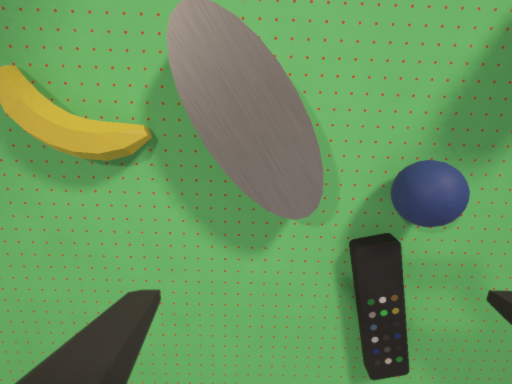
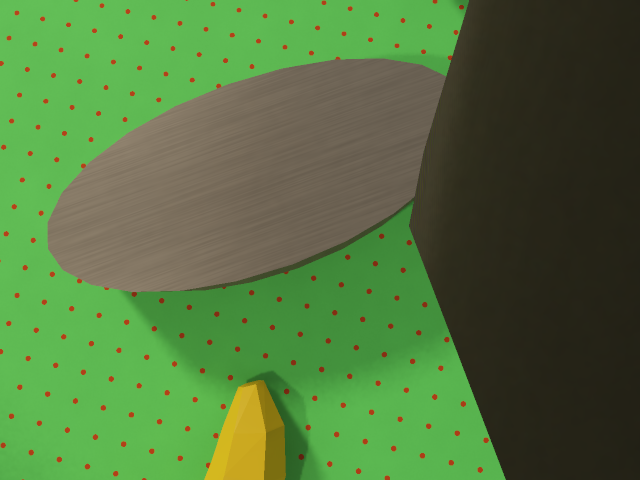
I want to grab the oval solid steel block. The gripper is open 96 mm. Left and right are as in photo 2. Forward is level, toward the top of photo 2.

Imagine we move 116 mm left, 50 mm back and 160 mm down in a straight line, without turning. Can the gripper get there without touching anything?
No.
